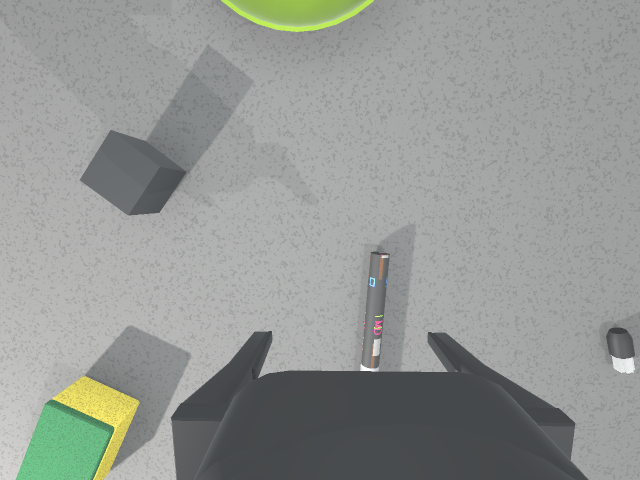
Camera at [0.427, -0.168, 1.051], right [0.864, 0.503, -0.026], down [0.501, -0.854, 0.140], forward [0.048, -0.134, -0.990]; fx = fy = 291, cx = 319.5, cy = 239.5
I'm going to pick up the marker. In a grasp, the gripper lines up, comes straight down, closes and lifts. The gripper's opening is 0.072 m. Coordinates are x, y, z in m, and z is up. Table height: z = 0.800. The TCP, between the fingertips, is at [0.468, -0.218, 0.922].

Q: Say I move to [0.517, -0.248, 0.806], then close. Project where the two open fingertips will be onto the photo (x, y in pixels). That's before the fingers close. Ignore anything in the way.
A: [328, 329] and [410, 330]

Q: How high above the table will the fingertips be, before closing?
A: 0.006 m

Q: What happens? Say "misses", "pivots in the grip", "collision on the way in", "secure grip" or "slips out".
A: secure grip
